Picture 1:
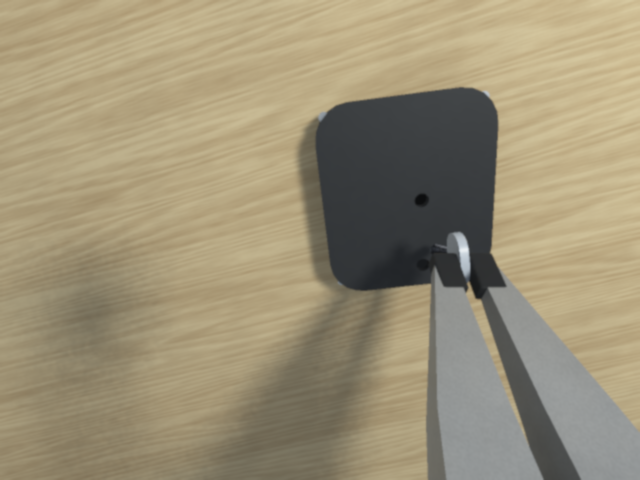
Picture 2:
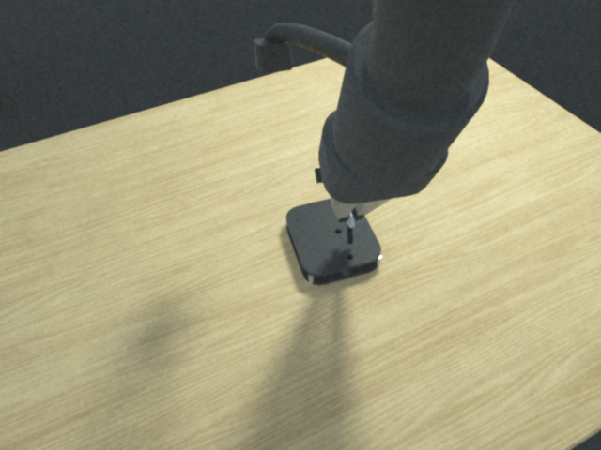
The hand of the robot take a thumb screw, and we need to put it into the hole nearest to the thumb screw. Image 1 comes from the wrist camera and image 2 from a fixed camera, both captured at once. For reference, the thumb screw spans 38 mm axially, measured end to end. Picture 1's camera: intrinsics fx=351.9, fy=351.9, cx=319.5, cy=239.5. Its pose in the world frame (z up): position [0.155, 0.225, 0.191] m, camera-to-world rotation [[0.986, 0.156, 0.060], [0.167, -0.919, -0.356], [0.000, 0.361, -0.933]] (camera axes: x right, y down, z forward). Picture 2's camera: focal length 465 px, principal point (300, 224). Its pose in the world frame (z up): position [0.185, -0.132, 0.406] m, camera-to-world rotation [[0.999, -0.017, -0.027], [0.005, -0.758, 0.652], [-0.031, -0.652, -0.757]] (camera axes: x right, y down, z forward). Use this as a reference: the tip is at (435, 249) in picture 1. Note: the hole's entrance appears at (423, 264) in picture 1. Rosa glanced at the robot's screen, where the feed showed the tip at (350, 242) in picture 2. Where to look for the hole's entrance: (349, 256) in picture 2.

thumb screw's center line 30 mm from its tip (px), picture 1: (457, 258)
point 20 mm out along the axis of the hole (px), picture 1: (434, 282)
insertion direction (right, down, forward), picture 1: [0.00, -0.36, 0.93]
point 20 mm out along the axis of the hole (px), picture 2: (350, 244)
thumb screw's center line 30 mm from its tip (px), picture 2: (349, 218)
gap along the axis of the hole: 7.6 mm
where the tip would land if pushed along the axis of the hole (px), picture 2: (350, 247)
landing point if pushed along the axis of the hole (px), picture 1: (431, 244)
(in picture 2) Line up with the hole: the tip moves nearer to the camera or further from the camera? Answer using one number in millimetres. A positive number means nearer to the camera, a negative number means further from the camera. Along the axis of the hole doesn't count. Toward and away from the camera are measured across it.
12.4
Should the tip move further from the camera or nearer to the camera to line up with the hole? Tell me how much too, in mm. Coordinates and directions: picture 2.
nearer, 12.4 mm
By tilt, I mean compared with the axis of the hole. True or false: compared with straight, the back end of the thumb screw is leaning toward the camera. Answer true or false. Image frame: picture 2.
false
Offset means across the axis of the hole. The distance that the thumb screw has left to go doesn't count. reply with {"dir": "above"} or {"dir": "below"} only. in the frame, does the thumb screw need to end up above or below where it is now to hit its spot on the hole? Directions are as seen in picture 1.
{"dir": "below"}
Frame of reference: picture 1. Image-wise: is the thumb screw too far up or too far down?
Too far up
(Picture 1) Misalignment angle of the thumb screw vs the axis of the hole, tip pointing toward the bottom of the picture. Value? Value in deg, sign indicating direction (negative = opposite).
16
